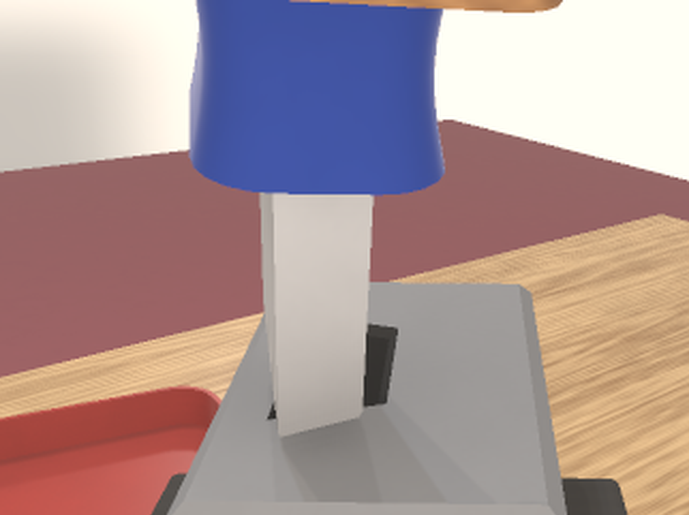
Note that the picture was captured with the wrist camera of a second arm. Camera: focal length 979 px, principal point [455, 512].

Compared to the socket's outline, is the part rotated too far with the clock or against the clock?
against
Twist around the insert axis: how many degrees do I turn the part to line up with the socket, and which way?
12.6°, clockwise
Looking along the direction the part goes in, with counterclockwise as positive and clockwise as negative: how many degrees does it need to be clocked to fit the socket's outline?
-12.6°
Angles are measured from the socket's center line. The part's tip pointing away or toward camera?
away
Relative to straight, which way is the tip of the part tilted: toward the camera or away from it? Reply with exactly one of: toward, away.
away
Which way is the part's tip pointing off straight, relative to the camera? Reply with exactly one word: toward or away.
away
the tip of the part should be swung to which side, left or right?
right
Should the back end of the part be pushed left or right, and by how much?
Left, 4.2°
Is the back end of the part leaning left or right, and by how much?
Right, 4.2°
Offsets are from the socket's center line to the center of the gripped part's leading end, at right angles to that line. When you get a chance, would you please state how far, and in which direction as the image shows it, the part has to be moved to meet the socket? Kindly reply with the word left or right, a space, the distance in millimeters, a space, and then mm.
right 2.4 mm
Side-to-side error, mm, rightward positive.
-2.4 mm
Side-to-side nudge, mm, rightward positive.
2.4 mm
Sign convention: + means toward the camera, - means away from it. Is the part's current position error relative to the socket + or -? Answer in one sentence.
The error is +.
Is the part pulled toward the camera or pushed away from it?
pulled
